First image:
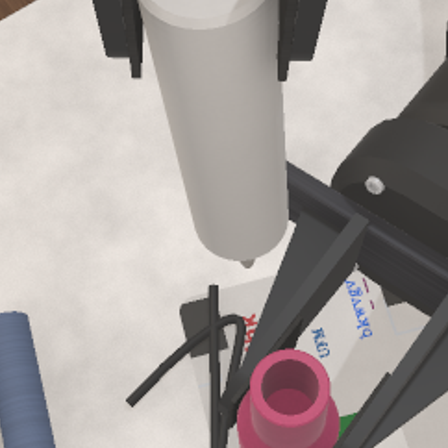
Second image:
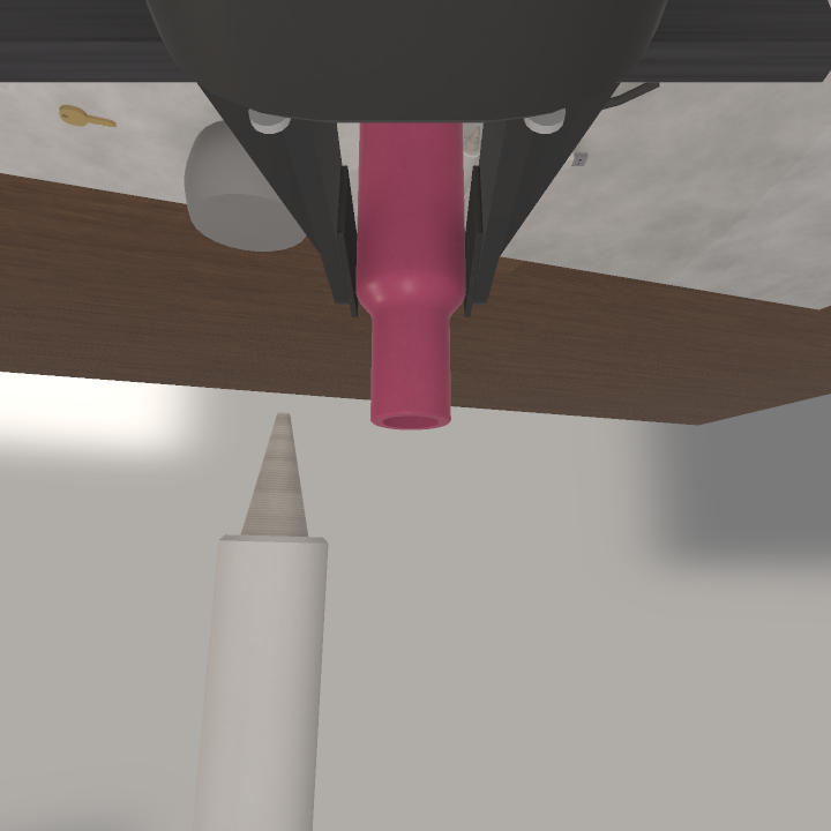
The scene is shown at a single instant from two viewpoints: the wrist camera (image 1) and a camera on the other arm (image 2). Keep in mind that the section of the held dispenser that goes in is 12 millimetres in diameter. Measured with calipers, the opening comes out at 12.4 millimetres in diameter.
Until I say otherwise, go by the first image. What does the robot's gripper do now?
Tilt the held dispenser's rear end 2.0 deg right, pivoting on its tip. Move the held dispenser 8.9 mm right and 28.1 mm toward the camera. Then guide it straight in.
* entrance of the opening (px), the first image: [290, 387]
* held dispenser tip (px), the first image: [247, 263]
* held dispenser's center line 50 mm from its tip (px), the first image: [231, 152]
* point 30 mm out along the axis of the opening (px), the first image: [292, 341]
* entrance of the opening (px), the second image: [410, 422]
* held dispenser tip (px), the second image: [283, 413]
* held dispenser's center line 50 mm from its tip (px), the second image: [262, 699]
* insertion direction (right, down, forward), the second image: [0.00, -0.98, 0.22]
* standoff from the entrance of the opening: 2.1 mm
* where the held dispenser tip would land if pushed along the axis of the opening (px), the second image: [284, 402]
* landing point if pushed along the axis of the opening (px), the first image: [248, 267]
